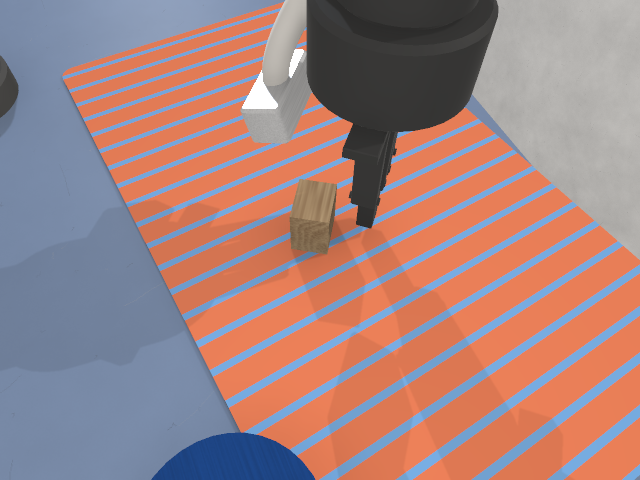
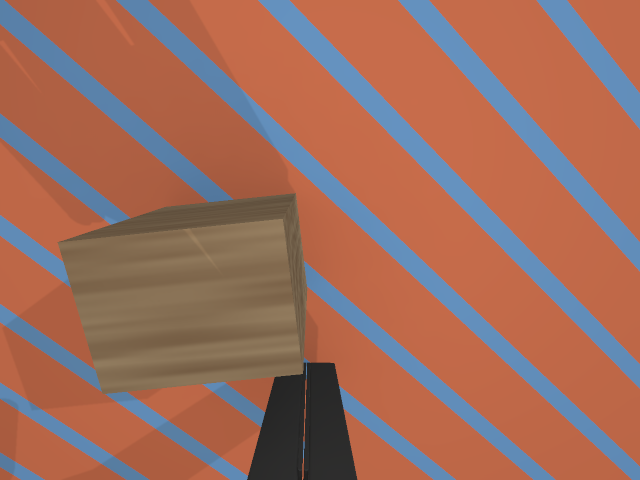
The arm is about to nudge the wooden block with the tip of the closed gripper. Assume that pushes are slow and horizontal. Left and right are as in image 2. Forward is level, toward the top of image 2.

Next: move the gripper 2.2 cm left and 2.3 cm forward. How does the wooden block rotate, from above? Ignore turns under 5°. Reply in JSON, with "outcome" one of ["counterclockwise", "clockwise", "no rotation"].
{"outcome": "clockwise"}

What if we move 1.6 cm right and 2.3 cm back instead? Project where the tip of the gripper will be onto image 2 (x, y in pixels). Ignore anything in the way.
(367, 457)

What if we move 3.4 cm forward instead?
(304, 247)

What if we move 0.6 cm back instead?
(306, 400)
